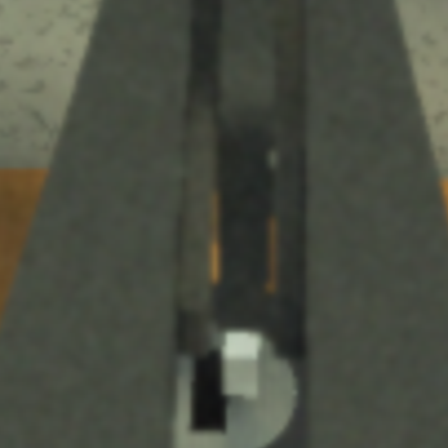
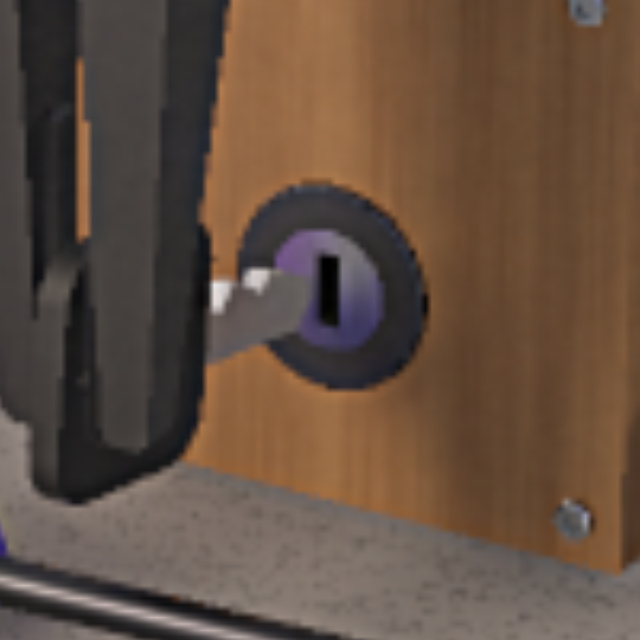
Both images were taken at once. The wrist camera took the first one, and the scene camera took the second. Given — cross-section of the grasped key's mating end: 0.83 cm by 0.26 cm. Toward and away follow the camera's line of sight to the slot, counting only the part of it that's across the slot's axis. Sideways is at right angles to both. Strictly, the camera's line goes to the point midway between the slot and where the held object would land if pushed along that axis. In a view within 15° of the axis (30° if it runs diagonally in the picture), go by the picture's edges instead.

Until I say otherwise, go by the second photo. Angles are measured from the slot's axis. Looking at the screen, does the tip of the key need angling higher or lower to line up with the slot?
Higher
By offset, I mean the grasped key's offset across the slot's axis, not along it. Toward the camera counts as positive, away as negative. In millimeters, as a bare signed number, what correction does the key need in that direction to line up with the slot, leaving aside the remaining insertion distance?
1.9
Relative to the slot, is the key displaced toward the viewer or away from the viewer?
Away from the viewer
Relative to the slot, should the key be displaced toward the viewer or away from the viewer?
Toward the viewer
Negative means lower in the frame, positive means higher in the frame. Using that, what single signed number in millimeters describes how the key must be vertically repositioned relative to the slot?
-1.9 mm
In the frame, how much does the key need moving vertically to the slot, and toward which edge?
1.9 mm, toward the bottom edge
